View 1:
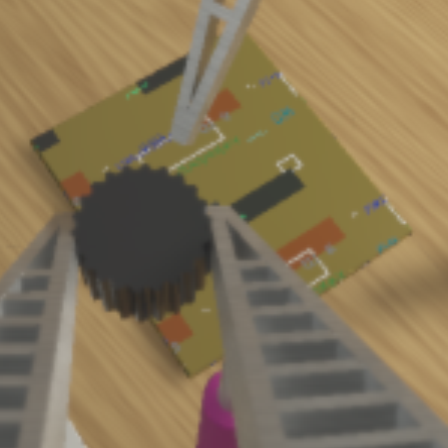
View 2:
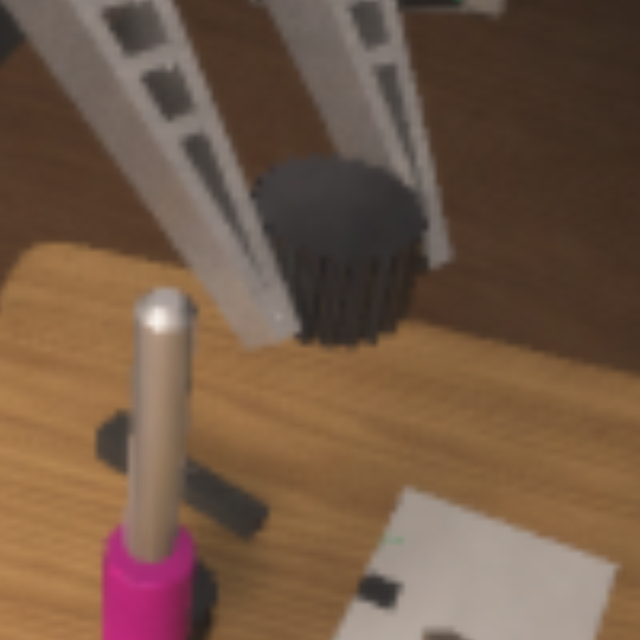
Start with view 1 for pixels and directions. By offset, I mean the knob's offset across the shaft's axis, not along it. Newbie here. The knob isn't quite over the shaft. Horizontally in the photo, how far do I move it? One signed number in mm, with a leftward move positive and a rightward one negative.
-20.1 mm
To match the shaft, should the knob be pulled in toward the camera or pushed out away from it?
Pulled in
